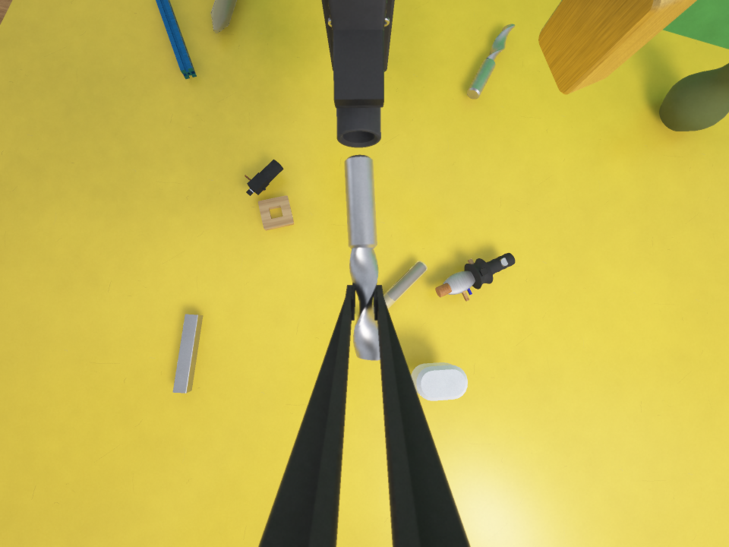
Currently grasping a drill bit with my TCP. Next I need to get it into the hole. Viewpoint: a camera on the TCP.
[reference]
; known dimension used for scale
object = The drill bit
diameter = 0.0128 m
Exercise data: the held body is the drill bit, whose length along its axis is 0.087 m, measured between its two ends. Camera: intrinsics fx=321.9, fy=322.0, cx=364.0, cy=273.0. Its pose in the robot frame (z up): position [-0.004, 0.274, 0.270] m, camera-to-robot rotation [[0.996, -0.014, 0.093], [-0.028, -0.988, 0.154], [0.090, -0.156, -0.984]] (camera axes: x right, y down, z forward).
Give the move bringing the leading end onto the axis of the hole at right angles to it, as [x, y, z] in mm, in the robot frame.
[0.3, 0.0, 0.0]
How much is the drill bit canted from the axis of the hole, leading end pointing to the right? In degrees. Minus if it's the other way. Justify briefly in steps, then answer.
Leading end at (358, 159)
50 mm back along its center line: (364, 273)
If it were straight, that would be at (360, 273)
The difference has a component of 4.0 px to the right
At about 2.28 px/mm, that's 4.0 / 2.28 = 1.8 mm
Its rear end leans asin(1.8 / 50) = 2° that way, so its leading end points to the left
=> -2
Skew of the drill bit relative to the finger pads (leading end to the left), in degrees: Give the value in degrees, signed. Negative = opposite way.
3
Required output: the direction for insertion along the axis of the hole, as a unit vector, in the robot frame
[0.00, 0.99, 0.16]
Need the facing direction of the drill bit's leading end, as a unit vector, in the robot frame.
[-0.04, 0.99, 0.15]
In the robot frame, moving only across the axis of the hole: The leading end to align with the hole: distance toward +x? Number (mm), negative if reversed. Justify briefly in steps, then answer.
Move to the right ≈ 0.3 mm, along [1.00, -0.01, 0.08]
Move away from the viewer ≈ 0.0 mm, along [0.08, 0.16, -0.98]
x: 0.3 × 1.0 + 0.0 × 0.08 = 0.3 mm
=> 0.3
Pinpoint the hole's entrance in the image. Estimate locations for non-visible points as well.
(359, 139)
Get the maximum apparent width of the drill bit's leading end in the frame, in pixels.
23 px
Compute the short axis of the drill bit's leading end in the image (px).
8 px
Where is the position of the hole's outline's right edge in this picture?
(374, 139)
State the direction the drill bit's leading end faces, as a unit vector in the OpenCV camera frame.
[-0.05, -1.00, 0.00]
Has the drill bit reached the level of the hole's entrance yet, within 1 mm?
No
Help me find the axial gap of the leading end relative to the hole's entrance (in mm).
8.5 mm
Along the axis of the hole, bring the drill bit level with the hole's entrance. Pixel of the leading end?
(358, 139)
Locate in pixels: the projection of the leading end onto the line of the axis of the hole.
(359, 159)
